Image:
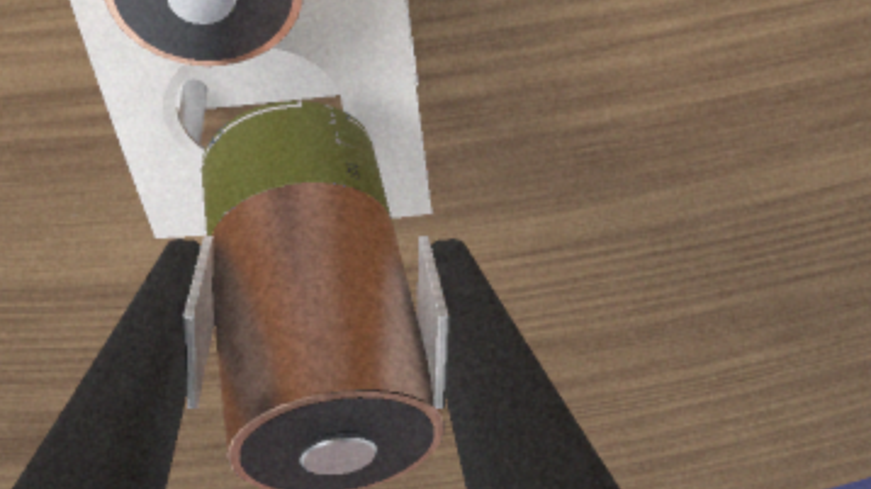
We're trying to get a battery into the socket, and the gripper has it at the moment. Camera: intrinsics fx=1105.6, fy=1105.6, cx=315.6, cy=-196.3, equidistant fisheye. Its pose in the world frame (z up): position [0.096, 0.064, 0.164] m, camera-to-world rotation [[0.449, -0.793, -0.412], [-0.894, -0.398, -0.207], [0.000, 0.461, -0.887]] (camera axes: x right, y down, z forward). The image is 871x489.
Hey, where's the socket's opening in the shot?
[258, 114]
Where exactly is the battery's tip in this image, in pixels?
[287, 162]
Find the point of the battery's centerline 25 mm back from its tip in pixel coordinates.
[309, 291]
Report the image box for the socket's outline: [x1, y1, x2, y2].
[175, 50, 342, 171]
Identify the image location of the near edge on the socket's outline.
[261, 51]
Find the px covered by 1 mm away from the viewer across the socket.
4.5
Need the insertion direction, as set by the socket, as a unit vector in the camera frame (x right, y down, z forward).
[0.00, -0.46, 0.89]
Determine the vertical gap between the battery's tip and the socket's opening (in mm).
11.4
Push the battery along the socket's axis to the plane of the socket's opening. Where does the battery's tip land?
[289, 111]
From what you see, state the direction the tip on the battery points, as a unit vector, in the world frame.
[-0.06, 0.12, -0.99]
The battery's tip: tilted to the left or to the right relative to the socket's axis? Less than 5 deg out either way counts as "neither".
Left
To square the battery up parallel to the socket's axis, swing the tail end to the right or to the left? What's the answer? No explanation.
Left
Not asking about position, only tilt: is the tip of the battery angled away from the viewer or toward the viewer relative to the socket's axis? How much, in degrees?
1 deg away
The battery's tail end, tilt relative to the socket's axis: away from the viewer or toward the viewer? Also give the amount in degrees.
1 deg toward
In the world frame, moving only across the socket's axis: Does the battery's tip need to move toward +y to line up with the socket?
Yes
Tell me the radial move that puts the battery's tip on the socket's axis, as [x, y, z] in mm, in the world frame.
[-2.8, 4.0, 0.0]
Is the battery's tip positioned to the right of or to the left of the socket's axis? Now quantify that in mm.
4.7 mm right
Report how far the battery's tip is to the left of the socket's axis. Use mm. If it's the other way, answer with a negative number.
-4.7
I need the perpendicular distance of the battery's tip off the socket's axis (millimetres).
4.8
